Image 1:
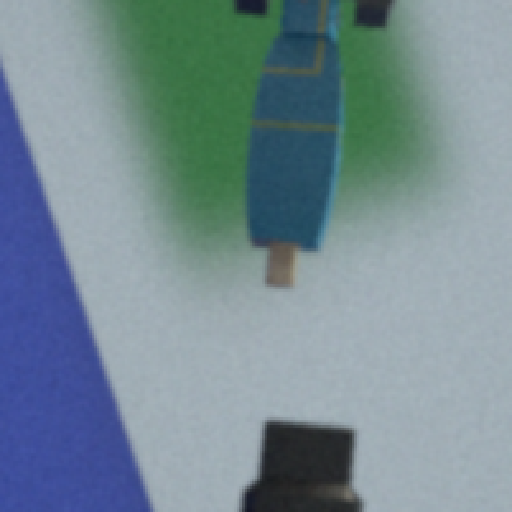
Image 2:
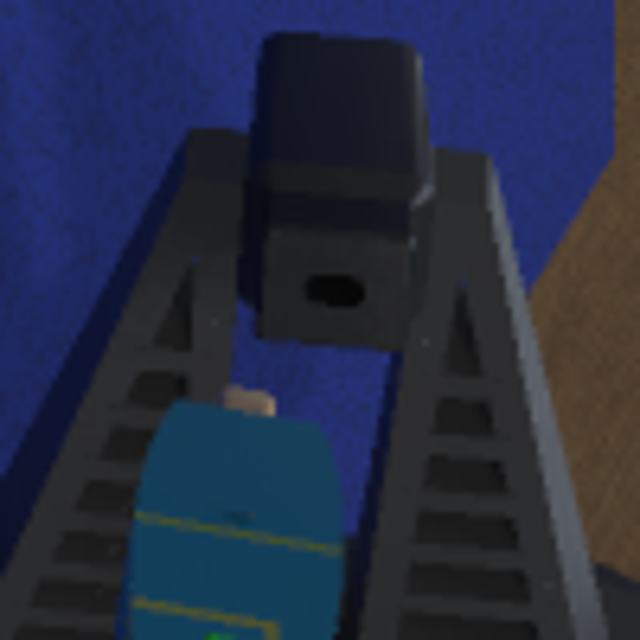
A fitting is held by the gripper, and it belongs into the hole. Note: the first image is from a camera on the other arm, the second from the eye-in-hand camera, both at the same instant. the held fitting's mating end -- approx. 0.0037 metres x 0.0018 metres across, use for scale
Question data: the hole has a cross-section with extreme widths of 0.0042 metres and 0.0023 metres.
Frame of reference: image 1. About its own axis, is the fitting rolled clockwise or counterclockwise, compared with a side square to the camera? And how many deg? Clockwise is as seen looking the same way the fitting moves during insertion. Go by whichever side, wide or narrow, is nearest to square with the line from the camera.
Unclear from this view: somewhere between 21.0° clockwise and 19.0° counterclockwise. I'd look again from closer, or from another side.
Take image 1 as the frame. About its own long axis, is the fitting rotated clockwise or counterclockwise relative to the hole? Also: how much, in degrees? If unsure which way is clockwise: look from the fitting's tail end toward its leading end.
Can't tell exactly from this view: probably between 32.0° clockwise and 2.0° clockwise. I'd look again from closer, or from another side.
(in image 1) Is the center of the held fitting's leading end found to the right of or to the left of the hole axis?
Left
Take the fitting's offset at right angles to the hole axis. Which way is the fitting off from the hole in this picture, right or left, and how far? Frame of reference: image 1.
Left, 5 mm
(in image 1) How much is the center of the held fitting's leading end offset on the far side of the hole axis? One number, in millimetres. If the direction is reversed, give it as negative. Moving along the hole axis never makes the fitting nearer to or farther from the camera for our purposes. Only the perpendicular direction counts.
0
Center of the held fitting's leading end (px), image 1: (279, 285)
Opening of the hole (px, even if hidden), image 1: (309, 427)
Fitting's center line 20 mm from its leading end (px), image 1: (296, 134)
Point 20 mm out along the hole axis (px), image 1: (326, 263)
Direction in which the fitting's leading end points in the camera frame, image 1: [-0.09, 0.95, -0.31]
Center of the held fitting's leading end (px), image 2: (245, 401)
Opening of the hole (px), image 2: (334, 290)
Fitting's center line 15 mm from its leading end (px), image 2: (234, 529)
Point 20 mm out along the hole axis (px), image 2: (334, 432)
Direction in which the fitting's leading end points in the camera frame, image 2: [0.03, -0.25, 0.97]
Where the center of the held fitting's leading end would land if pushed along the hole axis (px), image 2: (255, 288)
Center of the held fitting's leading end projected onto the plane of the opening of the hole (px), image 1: (263, 422)
